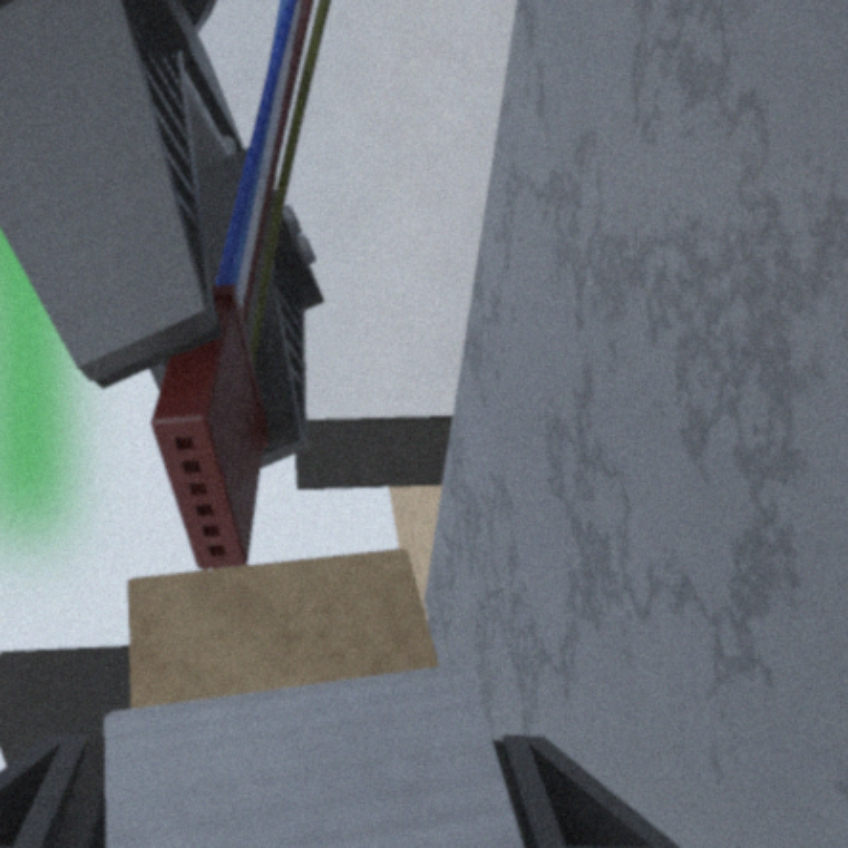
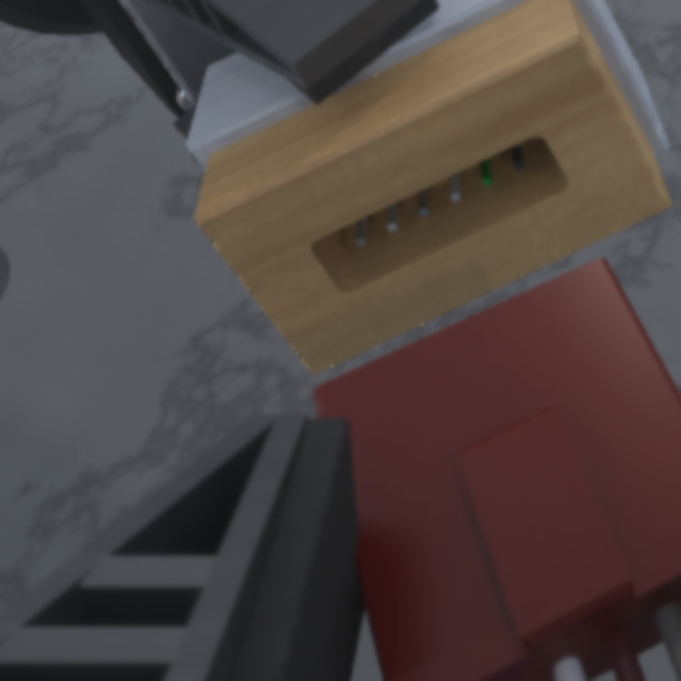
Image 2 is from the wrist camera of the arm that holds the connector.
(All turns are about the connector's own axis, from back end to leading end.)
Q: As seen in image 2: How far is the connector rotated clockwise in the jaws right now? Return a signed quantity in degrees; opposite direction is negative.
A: -9
